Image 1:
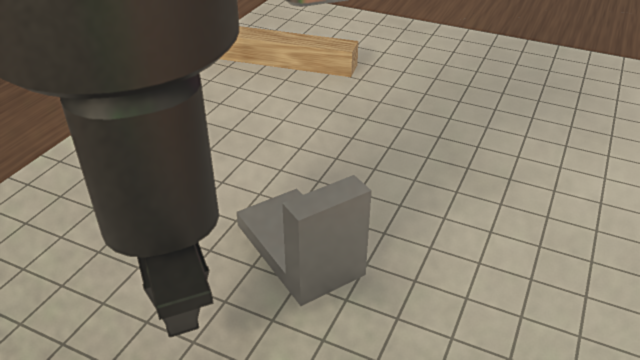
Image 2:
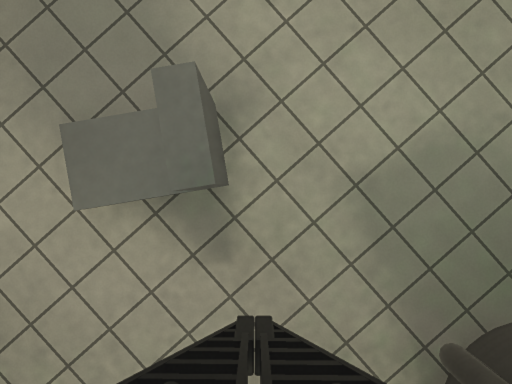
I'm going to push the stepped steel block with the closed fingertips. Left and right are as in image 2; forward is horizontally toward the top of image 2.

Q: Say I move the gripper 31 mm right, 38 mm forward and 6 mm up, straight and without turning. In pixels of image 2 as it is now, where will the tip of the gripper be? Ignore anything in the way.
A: (336, 236)

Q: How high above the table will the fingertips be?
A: 37 mm

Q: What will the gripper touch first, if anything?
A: Nothing

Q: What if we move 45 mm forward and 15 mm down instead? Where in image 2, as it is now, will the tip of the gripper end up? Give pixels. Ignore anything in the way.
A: (254, 214)

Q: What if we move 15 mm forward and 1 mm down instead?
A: (254, 293)

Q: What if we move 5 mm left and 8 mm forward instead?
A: (241, 310)

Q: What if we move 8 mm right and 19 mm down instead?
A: (273, 314)
